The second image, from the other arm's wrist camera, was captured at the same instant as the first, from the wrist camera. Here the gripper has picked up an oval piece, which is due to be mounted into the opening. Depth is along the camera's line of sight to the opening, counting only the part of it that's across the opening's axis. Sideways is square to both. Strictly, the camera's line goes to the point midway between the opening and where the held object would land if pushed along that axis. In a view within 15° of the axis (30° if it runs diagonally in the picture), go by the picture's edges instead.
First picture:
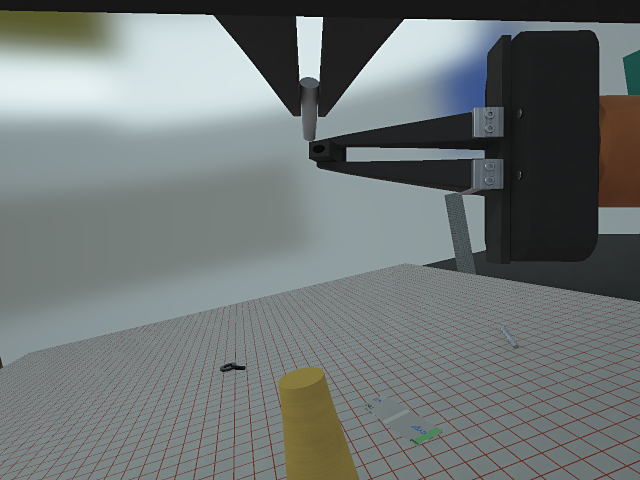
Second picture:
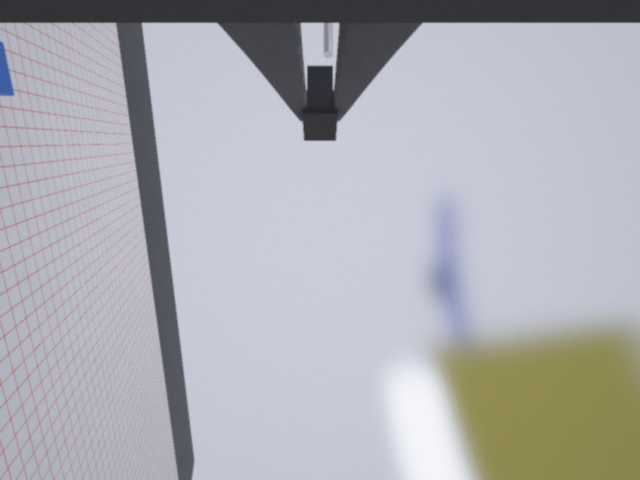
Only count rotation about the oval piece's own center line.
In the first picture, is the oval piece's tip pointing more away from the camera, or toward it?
away
